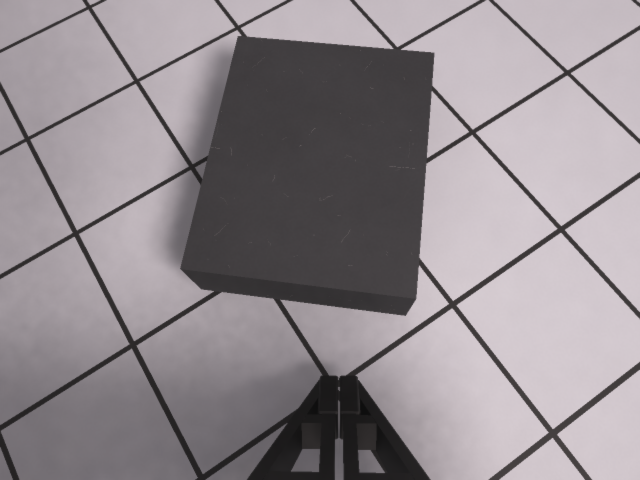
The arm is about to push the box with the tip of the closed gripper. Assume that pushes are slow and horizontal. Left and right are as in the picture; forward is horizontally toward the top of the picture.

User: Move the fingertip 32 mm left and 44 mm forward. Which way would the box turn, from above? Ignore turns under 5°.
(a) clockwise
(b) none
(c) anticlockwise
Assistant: a

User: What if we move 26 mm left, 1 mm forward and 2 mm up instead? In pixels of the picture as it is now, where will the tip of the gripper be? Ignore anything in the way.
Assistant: [247, 382]

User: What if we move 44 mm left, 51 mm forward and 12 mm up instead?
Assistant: [190, 208]
